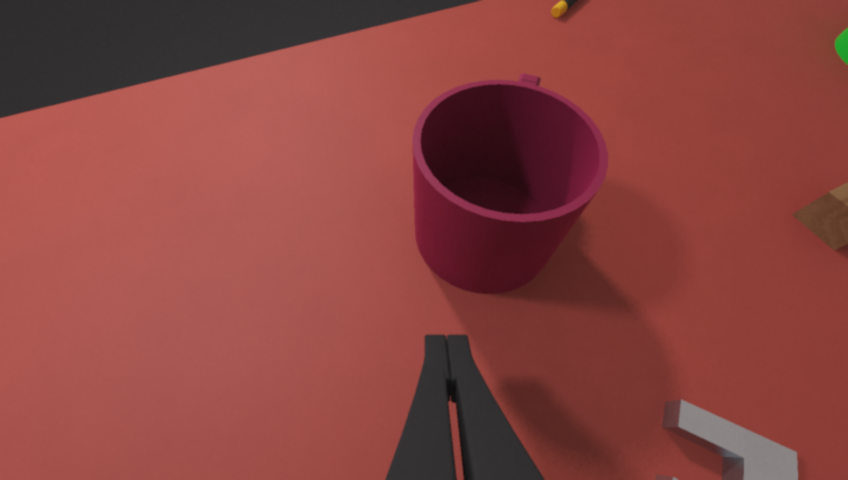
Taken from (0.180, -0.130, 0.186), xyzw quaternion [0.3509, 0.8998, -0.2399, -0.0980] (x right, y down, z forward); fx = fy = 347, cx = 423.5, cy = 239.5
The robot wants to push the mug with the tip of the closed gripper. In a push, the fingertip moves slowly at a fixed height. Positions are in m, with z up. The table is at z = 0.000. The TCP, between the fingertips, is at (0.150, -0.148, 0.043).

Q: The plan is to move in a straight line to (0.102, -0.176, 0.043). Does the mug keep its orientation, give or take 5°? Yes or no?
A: Yes
